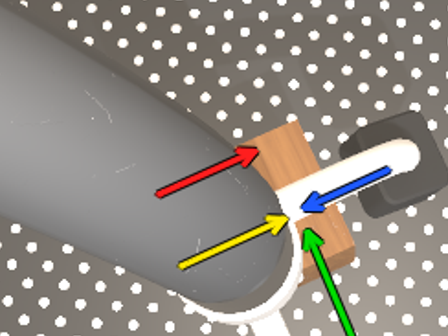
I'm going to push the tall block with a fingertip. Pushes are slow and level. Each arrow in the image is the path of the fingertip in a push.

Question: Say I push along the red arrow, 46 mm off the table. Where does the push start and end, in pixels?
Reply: From (158, 194) to (254, 151)

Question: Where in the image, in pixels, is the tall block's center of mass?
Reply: (296, 207)

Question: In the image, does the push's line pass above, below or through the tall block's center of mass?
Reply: Above it

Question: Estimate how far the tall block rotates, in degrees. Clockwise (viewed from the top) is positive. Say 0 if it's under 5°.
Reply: 18
